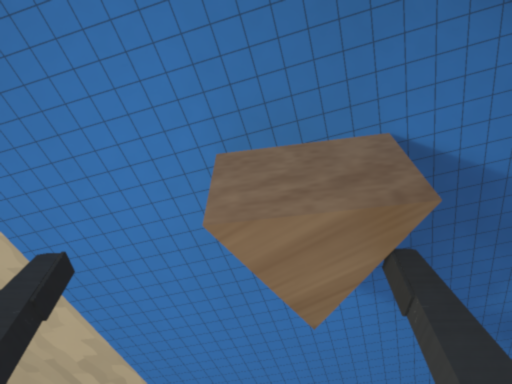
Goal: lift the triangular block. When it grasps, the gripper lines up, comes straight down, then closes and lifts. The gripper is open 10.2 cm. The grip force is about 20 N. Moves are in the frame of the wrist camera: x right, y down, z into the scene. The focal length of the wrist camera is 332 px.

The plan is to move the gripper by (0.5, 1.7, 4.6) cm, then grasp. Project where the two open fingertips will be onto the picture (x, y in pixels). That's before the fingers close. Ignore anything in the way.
(137, 277) and (356, 275)

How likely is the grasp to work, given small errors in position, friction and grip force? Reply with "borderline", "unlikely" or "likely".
unlikely
